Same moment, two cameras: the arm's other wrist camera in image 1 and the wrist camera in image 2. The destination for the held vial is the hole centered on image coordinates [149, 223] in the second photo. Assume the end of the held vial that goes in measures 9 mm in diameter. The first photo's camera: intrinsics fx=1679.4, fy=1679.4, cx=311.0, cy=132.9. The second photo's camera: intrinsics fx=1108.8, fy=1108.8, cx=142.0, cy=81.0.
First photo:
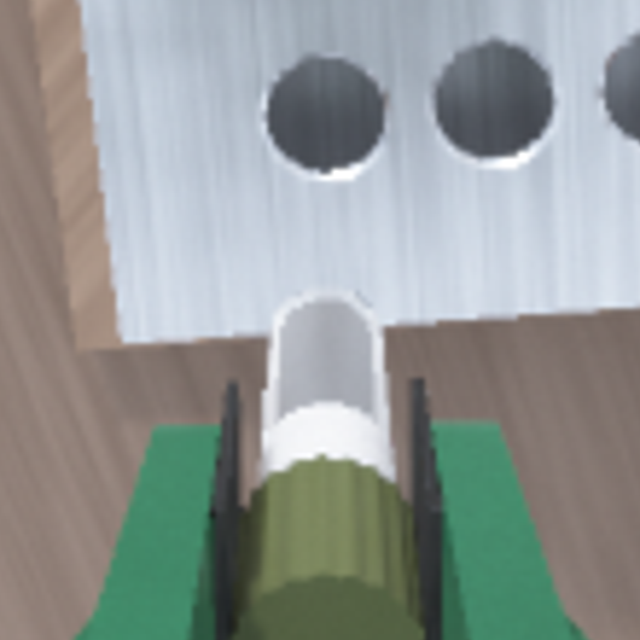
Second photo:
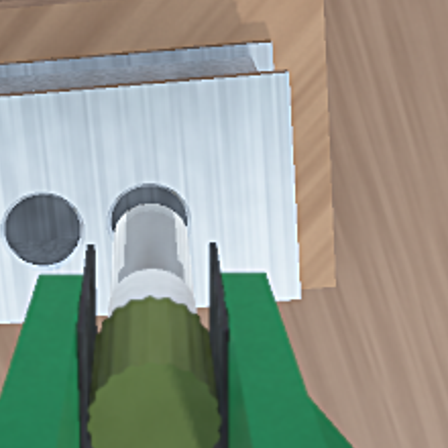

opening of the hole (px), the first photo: [325, 117]
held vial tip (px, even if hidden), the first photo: [326, 334]
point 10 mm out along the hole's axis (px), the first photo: [324, 146]
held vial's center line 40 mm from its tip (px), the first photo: [328, 623]
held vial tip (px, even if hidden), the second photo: [150, 235]
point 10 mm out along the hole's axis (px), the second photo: [150, 250]
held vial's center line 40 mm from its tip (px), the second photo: [153, 401]
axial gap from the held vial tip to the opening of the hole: 29 mm
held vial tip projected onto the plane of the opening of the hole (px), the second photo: [146, 157]
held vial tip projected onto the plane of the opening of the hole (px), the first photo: [329, 221]

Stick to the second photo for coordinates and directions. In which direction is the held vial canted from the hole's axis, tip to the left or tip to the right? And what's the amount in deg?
right, 1°

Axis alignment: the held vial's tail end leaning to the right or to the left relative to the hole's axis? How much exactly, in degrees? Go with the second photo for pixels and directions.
left, 1°

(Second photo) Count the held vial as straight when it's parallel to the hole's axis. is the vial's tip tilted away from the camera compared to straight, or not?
yes

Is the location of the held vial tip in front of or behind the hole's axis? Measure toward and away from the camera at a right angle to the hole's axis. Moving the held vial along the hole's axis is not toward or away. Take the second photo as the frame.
in front

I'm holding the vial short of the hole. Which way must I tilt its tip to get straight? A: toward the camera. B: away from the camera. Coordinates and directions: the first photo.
B

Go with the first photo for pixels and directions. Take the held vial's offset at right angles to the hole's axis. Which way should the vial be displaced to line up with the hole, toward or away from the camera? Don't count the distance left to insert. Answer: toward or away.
toward

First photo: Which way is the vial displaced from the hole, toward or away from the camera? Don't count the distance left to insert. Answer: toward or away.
away
